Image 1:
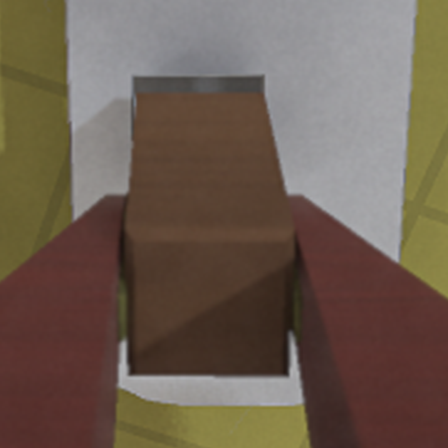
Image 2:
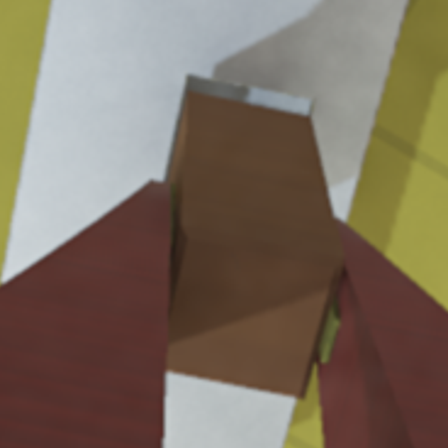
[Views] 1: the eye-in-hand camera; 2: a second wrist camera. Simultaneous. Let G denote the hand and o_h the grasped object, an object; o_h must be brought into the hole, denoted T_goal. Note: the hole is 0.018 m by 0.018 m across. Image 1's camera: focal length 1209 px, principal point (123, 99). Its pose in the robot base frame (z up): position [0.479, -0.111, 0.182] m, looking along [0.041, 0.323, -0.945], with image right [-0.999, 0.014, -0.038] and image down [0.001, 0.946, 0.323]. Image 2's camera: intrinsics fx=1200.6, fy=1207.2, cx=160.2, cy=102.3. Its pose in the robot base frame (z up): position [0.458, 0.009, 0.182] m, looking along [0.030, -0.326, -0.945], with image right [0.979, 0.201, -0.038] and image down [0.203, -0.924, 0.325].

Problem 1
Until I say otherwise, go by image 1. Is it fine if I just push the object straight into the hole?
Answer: Yes. It's lined up and straight, so push it straight in.
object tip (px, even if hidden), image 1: (199, 149)
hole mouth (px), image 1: (197, 137)
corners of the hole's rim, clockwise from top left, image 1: (133, 76), (262, 76), (259, 196), (134, 195)
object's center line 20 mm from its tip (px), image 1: (203, 208)
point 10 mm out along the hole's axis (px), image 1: (198, 163)
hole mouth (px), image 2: (236, 146)
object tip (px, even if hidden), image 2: (235, 158)
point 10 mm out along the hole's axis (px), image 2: (238, 173)
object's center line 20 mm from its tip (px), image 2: (238, 218)
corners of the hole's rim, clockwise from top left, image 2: (188, 74), (313, 101), (283, 216), (162, 191)
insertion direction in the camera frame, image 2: [0.04, -0.32, 0.95]
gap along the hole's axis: 4.6 mm
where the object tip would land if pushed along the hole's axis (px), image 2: (234, 146)
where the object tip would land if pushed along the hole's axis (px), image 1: (199, 137)
